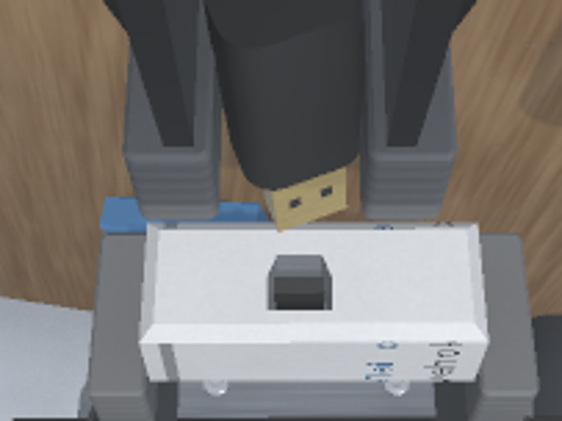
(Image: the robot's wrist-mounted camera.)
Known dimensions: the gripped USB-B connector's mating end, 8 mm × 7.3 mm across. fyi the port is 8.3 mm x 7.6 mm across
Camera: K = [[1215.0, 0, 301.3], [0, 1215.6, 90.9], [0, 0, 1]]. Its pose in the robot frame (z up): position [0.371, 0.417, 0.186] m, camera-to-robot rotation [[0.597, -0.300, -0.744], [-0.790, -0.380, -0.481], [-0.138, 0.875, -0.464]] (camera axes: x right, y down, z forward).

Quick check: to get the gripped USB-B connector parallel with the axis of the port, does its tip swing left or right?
Left

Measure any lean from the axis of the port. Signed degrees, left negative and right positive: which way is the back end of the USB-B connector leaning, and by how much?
-3°

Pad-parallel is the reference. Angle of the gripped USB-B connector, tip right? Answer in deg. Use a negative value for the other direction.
3

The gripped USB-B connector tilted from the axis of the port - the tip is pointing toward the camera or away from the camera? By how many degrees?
0°

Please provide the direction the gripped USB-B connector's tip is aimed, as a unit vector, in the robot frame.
[-0.76, -0.65, 0.07]

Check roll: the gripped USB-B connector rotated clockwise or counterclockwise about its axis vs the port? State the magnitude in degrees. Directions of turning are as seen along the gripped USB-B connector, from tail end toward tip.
Counterclockwise, 20°

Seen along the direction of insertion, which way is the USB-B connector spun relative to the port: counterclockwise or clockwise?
It's spun counterclockwise.

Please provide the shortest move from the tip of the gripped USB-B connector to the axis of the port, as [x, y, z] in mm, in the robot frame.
[0.0, 0.0, 0.0]

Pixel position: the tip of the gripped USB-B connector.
(301, 193)

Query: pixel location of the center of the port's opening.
(299, 282)

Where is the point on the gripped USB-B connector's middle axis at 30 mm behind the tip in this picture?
(284, 40)

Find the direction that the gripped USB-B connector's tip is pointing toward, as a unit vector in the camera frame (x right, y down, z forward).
[0.05, 0.53, 0.85]

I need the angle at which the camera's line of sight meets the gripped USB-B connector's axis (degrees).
27°

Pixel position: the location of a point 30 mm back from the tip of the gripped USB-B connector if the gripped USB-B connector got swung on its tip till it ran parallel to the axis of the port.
(303, 37)

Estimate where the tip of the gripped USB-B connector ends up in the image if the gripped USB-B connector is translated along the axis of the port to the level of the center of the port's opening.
(299, 282)
